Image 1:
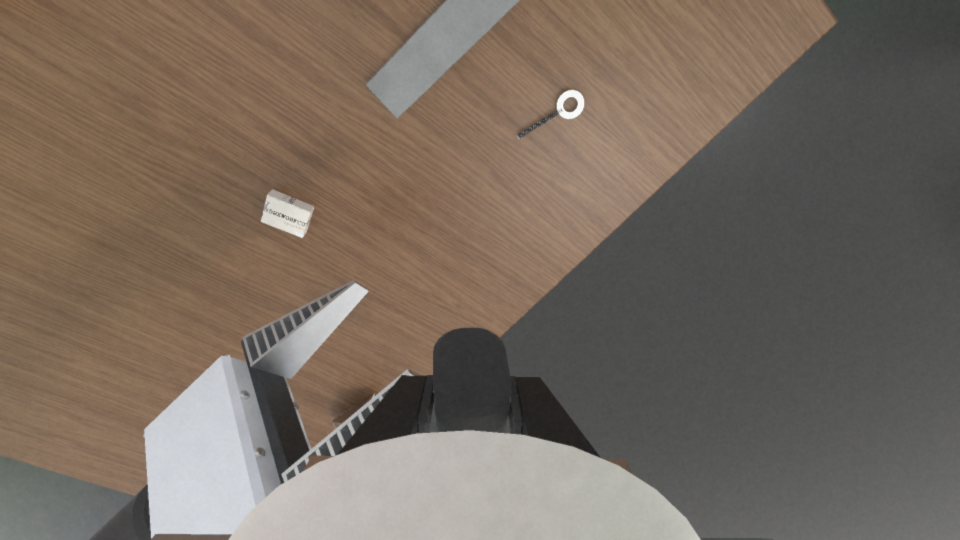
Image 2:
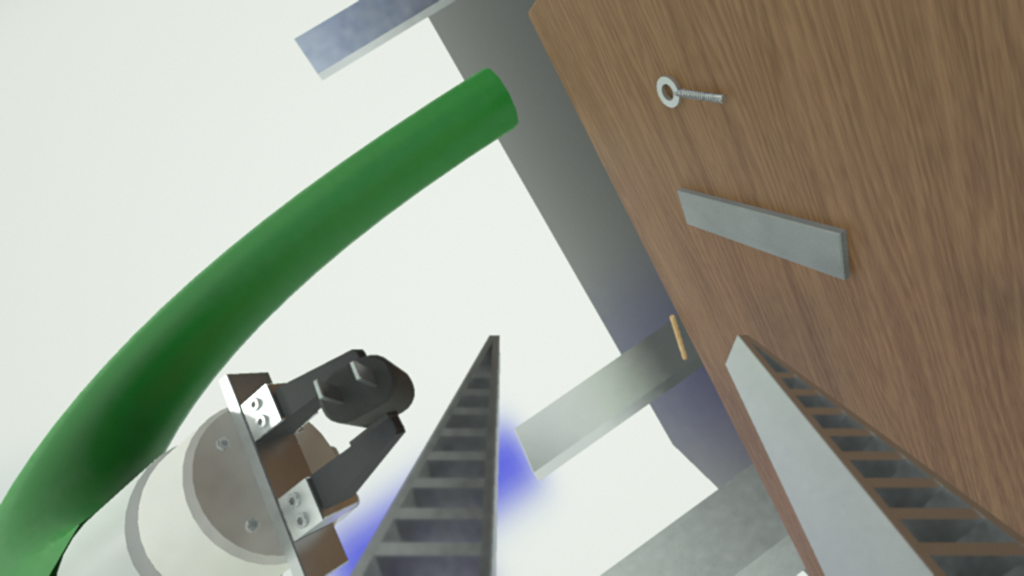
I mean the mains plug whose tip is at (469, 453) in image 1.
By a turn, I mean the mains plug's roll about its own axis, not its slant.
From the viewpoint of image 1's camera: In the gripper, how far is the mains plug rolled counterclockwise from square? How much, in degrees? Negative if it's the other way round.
5
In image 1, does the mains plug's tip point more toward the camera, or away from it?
Away
